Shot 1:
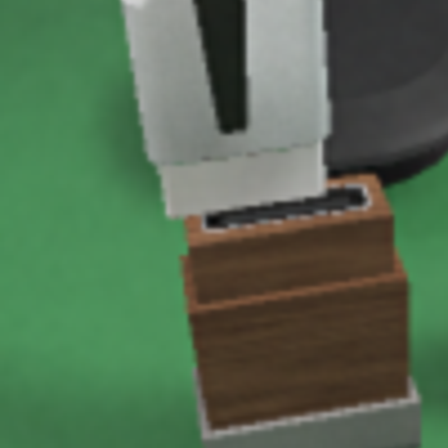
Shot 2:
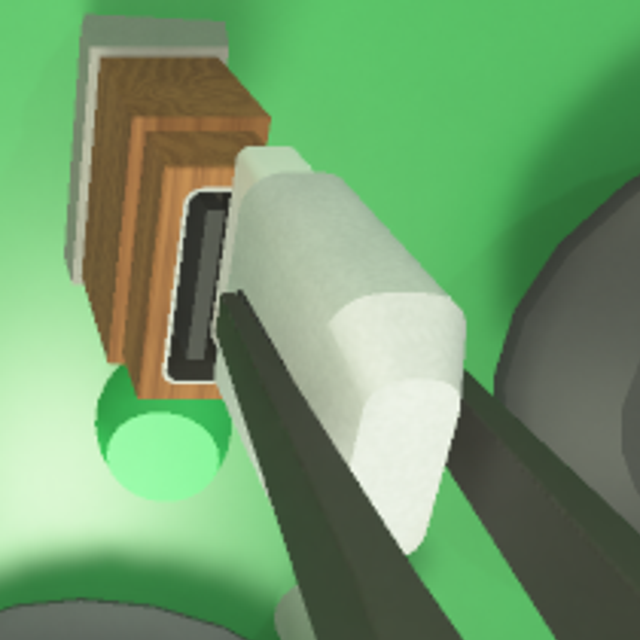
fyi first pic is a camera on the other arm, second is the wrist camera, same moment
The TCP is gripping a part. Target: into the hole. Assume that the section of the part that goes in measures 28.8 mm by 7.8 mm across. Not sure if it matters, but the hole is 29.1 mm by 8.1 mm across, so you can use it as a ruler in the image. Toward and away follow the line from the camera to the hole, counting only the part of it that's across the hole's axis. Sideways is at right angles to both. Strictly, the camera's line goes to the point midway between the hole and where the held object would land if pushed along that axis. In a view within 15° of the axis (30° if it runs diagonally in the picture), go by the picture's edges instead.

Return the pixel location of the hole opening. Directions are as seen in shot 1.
(284, 206)
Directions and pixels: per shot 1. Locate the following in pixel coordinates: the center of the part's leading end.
(245, 197)
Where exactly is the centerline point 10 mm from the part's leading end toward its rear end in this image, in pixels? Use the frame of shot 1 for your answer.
(239, 148)
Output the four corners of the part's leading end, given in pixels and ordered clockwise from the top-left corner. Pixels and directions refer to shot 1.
(165, 199), (319, 175), (327, 196), (167, 220)
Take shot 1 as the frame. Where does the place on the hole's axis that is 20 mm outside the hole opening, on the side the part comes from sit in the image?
(275, 106)
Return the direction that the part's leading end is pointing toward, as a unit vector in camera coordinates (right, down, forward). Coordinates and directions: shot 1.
[0.04, 0.74, 0.67]
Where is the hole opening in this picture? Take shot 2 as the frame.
(206, 290)
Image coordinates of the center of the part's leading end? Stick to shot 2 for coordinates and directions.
(252, 247)
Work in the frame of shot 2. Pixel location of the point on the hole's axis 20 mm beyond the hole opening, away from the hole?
(247, 371)
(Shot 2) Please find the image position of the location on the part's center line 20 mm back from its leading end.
(300, 324)
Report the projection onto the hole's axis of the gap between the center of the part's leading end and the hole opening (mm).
0.2
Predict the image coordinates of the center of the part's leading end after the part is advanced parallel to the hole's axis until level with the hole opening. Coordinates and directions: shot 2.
(252, 247)
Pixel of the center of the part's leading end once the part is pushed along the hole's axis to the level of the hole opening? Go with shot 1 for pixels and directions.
(245, 197)
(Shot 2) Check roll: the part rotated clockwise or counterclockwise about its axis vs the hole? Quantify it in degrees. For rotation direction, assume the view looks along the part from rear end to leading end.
0°
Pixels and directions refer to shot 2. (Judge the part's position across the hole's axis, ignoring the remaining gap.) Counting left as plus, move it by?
7.9 mm
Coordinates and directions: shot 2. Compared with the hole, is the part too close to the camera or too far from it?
Too close
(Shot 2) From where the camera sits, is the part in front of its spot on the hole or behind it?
in front
